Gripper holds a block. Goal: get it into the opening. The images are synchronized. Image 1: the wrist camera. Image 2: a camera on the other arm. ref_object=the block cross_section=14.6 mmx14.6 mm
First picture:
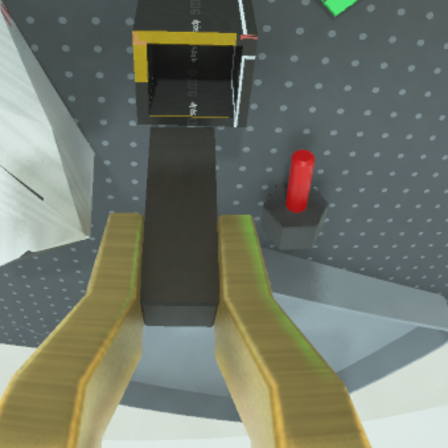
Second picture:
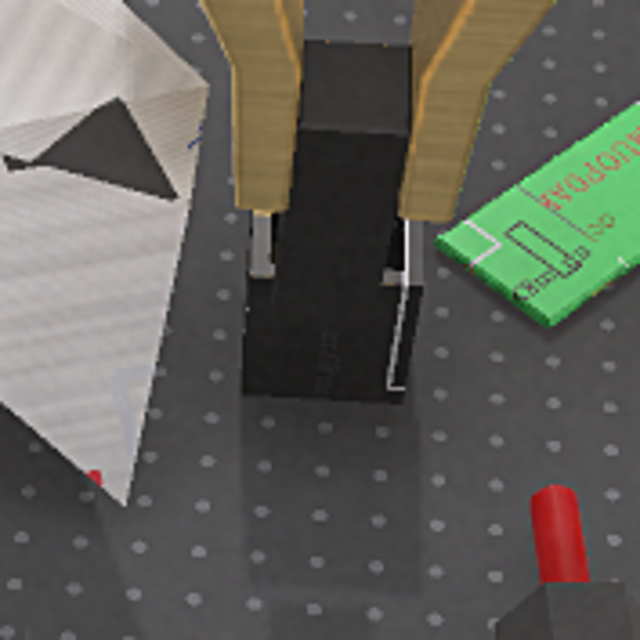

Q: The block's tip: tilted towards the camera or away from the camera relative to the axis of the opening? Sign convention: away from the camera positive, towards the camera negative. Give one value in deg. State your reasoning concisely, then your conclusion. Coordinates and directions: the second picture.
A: If it were straight, the block would be seen about 46° from end-on
It's seen about 38° from end-on
Its rear end leans 46 - 38 = 8° towards the camera, so its tip points away from the camera
Answer: +8

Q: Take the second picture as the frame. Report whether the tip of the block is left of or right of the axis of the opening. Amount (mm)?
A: 0.9 mm left

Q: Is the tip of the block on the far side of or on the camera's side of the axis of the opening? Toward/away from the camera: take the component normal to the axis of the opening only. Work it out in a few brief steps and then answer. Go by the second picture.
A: The second picture: tip at (322, 290), opening at (338, 219)
The first picture: tip at (182, 144), opening at (193, 82)
Let g be the gap along the axis, d the offset away from the second picture's camera, and s the offset to the right in the second picture
s ≈ -0.9 mm
In the second picture it looks -10.1 mm out along the axis: 0.74 g + 0.67 d = -10.1
In the first picture it looks 14.7 mm out along the axis: 0.61 g - 0.79 d + 0.08 s = 14.7
Solving: g = 1.9 mm, d = -17.2 mm
Answer: camera's side

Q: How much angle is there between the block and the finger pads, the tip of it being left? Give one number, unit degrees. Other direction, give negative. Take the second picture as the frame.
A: 0

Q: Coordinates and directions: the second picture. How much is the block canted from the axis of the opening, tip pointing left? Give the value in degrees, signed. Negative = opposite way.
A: +1

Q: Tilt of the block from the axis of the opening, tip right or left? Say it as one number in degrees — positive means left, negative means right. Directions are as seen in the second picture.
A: +1

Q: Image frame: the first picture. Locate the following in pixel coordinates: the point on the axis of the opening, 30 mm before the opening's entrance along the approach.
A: (192, 187)

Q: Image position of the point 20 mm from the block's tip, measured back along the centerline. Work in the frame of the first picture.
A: (180, 218)

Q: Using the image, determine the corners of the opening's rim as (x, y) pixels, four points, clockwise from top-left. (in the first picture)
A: (146, 43), (243, 45), (235, 118), (149, 115)

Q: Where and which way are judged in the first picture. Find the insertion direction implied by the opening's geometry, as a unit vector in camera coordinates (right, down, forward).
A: [0.03, -0.69, 0.72]

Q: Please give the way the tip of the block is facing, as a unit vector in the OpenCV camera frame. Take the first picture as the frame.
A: [0.02, -0.79, 0.61]

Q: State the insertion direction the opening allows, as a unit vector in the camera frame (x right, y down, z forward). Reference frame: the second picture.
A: [-0.02, 0.51, 0.86]

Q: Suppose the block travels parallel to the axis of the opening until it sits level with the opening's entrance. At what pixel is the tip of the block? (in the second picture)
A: (321, 300)

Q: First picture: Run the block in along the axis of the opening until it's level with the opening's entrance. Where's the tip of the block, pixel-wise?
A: (182, 138)

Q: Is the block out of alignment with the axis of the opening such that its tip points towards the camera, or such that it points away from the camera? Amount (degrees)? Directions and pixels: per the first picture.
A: 8° towards
